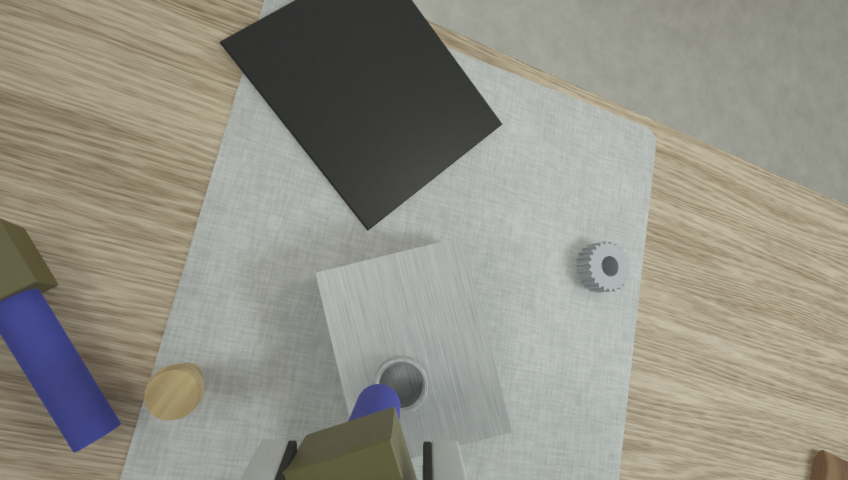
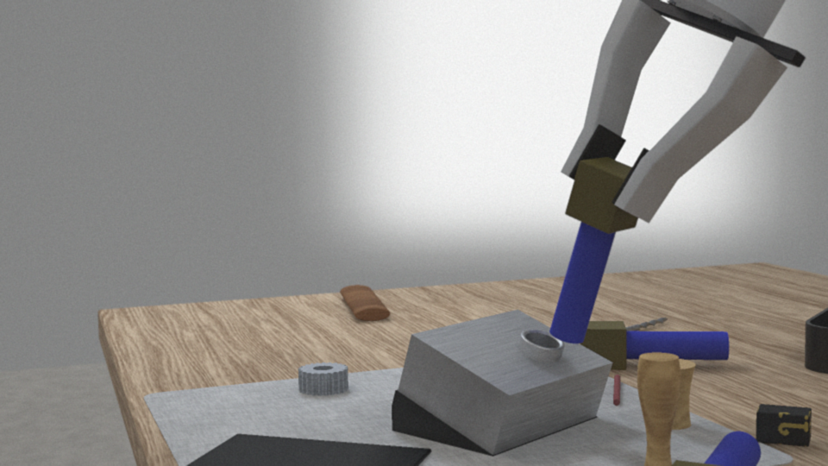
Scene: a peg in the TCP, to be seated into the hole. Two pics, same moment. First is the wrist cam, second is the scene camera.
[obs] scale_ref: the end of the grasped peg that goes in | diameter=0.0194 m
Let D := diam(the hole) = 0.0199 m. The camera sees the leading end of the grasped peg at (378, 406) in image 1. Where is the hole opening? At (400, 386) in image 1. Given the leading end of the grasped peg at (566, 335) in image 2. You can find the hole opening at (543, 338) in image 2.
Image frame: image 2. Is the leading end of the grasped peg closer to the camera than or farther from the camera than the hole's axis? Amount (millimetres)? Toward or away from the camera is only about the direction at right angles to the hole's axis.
Closer, 1.8 mm
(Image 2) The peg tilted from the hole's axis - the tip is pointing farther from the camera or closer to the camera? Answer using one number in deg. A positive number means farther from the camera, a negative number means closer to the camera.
0
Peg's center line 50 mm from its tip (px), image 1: (369, 444)
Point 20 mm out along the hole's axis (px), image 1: (399, 397)
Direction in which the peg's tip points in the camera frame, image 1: [-0.03, 0.06, 1.00]
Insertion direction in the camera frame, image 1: [-0.03, 0.06, 1.00]
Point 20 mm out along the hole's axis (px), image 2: (552, 306)
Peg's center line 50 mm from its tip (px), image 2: (590, 252)
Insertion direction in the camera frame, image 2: [-0.22, 0.92, 0.33]
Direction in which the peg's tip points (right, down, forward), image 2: [-0.22, 0.92, 0.33]
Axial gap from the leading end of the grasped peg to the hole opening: 6.7 mm
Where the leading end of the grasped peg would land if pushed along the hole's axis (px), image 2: (563, 346)
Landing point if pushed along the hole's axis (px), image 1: (379, 402)
